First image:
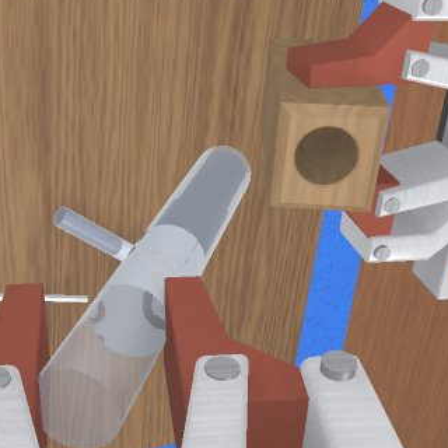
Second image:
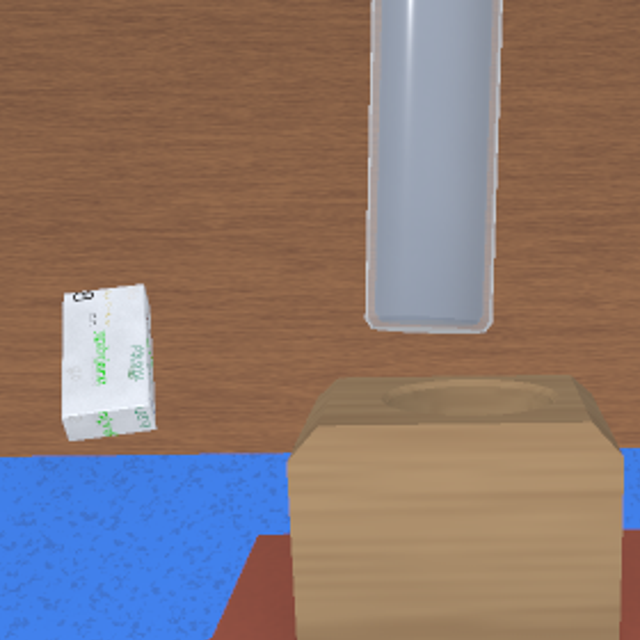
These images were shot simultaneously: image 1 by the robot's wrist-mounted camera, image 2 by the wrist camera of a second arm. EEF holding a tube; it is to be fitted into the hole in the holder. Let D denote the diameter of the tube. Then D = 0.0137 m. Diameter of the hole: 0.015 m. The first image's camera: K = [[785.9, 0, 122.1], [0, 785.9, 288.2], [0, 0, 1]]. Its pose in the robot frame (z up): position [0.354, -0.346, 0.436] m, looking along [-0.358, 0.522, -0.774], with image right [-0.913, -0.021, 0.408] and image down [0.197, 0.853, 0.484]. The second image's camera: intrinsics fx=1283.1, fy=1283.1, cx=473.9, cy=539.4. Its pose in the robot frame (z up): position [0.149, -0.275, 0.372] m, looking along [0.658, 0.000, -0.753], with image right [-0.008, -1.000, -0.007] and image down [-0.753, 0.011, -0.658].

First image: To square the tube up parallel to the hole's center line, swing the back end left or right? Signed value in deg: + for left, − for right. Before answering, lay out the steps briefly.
Tip at (224, 171)
50 mm back along its center line: (170, 256)
If it were straight, that would be at (222, 273)
The difference has a component of 49.2 px left
At about 5.2 px/mm, that's 49.2 / 5.2 = 9.5 mm
Its back end leans asin(9.5 / 50) = 11° that way, so its tip points right
Final answer: -11
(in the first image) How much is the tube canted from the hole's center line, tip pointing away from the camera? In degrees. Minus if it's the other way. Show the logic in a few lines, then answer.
Tip at (224, 171)
50 mm back along its center line: (170, 256)
If it were straight, that would be at (222, 273)
The difference has a component of 20.5 px closer to the camera
At about 4.58 px/mm, that's 20.5 / 4.58 = 4.5 mm
Its back end leans asin(4.5 / 50) = 5° that way, so its tip points farther from the camera
Final answer: +5
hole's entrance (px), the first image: (326, 157)
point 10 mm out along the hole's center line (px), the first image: (330, 173)
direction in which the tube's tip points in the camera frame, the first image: [0.31, -0.45, 0.83]
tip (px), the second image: (428, 330)
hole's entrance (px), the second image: (470, 396)
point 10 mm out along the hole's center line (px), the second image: (468, 284)
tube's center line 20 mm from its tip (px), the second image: (433, 139)
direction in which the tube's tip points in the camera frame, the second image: [-0.03, 0.99, 0.11]
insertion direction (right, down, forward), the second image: [0.01, 0.95, 0.31]
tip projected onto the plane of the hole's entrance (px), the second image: (428, 350)
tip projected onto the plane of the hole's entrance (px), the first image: (224, 167)
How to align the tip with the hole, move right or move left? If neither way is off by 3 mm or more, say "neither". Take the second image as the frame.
right
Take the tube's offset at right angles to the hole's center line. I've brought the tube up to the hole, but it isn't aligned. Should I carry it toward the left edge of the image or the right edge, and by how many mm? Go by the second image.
The right edge, 4.0 mm
